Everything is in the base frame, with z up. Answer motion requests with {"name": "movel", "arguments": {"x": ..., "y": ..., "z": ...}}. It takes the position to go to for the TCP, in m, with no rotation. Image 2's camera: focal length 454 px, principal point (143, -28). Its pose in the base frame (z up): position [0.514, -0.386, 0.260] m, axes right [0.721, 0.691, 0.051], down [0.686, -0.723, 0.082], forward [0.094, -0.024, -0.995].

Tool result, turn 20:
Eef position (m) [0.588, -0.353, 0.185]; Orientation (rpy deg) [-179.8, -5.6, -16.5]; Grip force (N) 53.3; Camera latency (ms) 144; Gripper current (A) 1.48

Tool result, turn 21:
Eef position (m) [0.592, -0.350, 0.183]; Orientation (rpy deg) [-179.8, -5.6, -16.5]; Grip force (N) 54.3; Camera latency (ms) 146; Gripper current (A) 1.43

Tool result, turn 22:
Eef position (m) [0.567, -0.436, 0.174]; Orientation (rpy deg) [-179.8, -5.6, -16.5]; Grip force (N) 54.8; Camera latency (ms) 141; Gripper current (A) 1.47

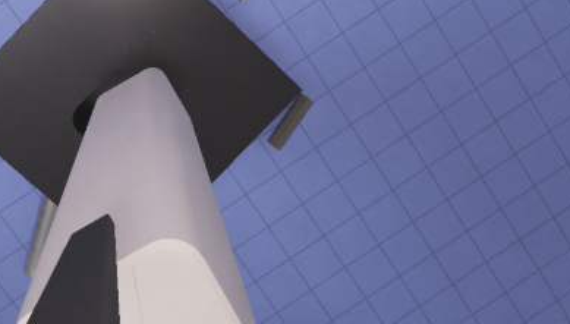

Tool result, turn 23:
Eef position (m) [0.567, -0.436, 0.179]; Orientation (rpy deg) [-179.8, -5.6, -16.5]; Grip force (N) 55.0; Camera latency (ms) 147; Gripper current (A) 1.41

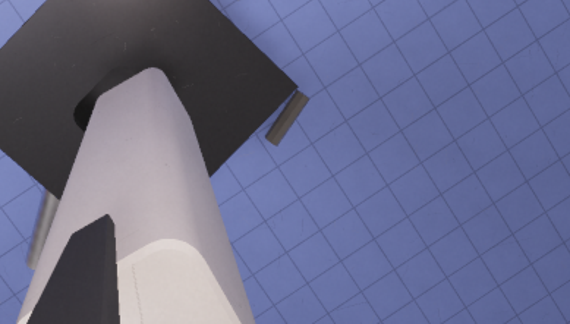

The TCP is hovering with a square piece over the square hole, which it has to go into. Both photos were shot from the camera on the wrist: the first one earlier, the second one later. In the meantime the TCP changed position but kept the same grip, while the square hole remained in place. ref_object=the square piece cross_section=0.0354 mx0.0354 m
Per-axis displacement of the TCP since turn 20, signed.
[-0.021, -0.083, -0.006]

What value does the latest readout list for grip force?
55.0 N
